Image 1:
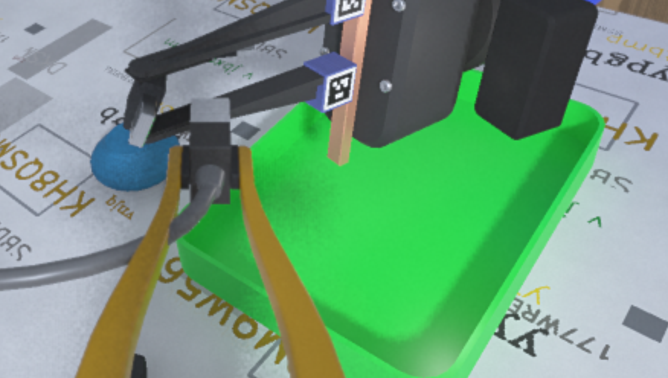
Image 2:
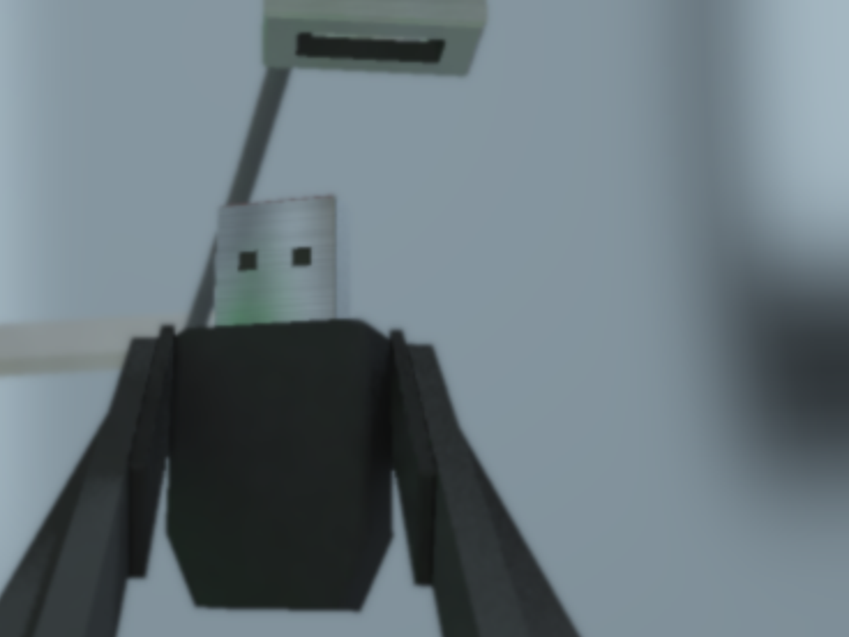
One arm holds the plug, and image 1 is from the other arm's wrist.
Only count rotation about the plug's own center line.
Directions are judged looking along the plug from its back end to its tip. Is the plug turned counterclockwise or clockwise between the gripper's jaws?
Counterclockwise
